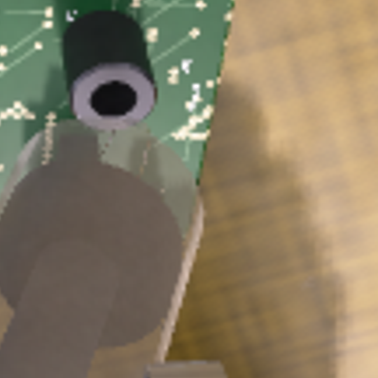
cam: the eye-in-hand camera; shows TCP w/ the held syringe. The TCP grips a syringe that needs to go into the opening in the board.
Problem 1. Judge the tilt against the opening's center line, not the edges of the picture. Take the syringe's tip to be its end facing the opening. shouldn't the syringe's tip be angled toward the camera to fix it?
yes

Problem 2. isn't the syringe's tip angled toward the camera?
no

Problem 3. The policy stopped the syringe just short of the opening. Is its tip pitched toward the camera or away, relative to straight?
Its tip is pitched away from the camera.

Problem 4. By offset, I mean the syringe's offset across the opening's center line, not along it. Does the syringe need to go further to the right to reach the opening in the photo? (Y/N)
N

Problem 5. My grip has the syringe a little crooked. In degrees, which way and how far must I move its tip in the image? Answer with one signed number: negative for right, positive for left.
19°
